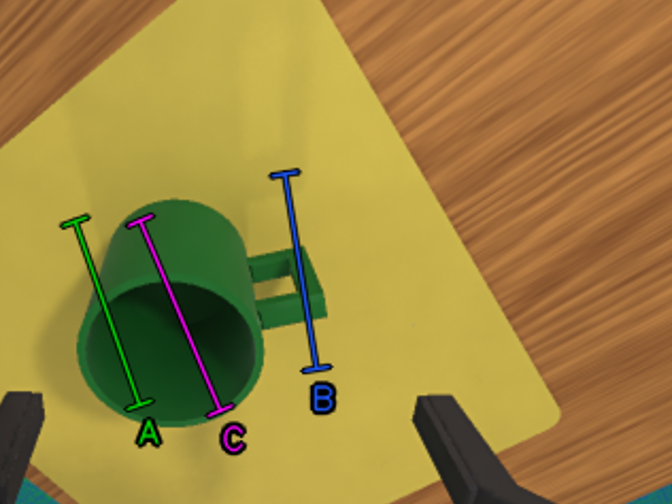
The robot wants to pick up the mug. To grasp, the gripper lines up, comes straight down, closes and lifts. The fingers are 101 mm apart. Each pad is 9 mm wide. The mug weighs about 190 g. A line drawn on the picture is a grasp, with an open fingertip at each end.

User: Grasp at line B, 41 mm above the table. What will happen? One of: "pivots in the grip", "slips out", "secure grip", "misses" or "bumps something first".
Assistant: secure grip
